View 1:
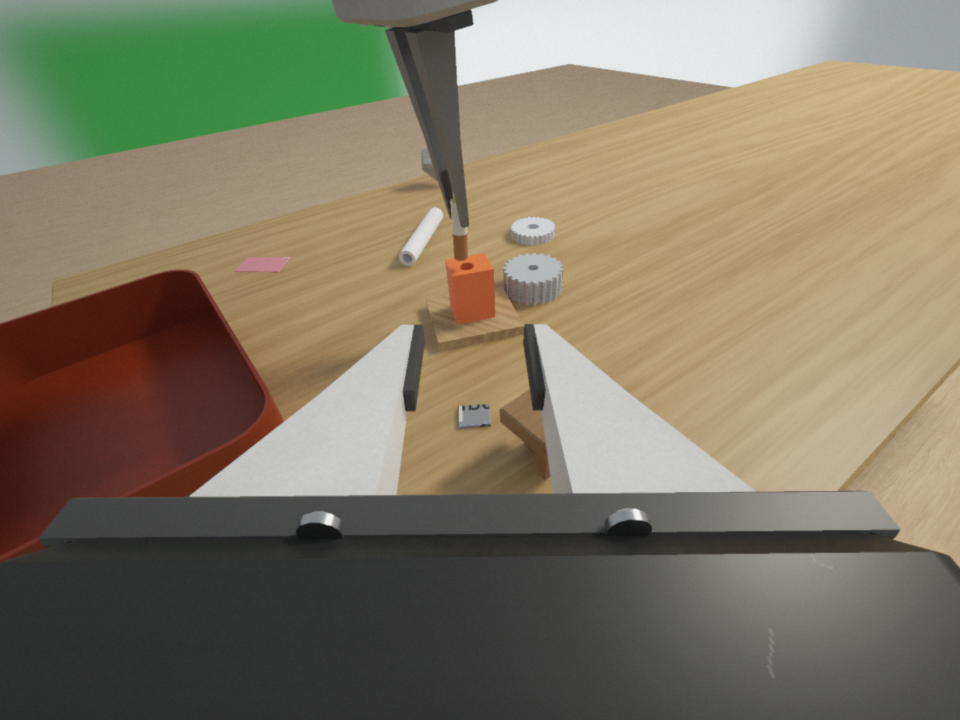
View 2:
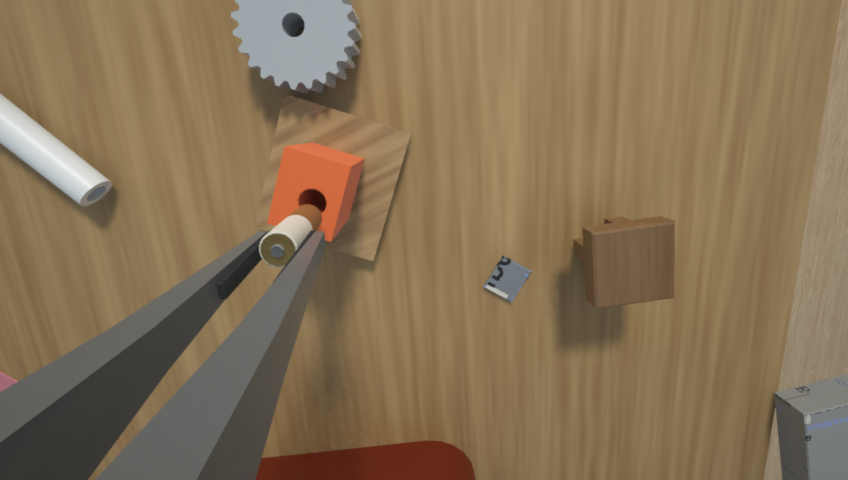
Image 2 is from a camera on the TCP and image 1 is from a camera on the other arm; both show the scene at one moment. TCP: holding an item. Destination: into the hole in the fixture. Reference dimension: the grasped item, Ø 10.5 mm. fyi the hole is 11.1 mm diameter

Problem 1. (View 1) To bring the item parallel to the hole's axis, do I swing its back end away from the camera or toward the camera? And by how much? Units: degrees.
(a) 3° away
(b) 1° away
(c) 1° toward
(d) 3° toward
a

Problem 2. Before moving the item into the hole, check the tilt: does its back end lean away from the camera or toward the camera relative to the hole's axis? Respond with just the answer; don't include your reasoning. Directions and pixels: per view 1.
toward

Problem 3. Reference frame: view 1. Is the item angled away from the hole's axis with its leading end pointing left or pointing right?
left

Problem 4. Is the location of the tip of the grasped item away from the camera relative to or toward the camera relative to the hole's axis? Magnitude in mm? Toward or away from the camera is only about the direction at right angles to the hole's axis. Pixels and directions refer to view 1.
toward, 2.3 mm

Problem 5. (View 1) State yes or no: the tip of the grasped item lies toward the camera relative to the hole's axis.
yes
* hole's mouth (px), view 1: [466, 266]
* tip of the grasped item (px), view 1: [461, 257]
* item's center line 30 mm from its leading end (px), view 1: [459, 219]
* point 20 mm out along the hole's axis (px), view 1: [464, 241]
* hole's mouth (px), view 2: [312, 203]
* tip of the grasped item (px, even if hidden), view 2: [308, 217]
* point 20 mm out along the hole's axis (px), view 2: [297, 213]
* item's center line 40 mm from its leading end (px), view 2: [281, 246]
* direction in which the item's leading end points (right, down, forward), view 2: [-0.08, -0.23, 0.97]
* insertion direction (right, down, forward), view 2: [-0.02, -0.24, 0.97]
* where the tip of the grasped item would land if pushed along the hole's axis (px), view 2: [313, 213]
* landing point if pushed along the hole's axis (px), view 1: [462, 268]
